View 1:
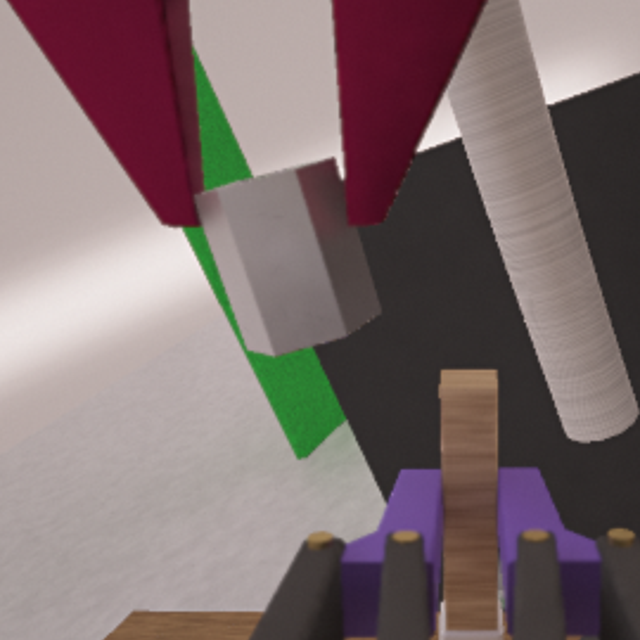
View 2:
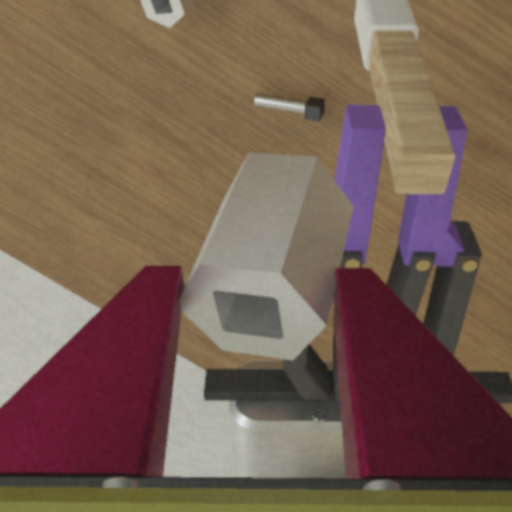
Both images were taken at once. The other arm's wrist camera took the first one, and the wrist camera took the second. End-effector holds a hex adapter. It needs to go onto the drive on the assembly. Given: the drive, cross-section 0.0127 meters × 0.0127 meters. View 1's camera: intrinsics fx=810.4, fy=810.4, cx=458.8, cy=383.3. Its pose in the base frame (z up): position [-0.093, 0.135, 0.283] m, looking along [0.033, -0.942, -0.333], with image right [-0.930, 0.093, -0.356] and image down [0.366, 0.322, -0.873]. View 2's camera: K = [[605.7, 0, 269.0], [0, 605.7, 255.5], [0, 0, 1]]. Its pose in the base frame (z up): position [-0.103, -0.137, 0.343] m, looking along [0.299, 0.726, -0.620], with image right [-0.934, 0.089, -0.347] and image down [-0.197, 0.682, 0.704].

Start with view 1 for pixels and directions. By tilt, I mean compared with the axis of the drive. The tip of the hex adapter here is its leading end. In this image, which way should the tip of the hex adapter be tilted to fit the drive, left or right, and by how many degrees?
Left, 14 degrees
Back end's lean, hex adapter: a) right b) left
b
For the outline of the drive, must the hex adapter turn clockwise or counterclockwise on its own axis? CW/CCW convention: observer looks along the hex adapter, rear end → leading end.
clockwise
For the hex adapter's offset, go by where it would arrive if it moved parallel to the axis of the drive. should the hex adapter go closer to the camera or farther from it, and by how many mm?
closer to the camera, 4.0 mm
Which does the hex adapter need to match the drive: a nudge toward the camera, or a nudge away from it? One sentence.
It needs a nudge toward the camera.
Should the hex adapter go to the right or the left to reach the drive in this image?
The right
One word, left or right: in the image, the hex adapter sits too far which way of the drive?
left
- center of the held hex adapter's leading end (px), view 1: (315, 331)
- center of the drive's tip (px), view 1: (468, 378)
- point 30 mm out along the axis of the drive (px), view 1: (467, 245)
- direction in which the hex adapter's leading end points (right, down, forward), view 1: [0.25, 0.91, 0.32]
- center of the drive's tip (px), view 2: (424, 174)
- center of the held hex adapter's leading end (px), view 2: (288, 200)
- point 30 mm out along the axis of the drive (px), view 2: (448, 263)
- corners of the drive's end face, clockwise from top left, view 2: (403, 153), (456, 154), (444, 194), (394, 193)
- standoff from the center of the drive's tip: 11.1 mm
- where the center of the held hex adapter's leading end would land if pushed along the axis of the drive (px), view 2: (287, 170)
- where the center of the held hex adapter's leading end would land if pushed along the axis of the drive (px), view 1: (318, 378)
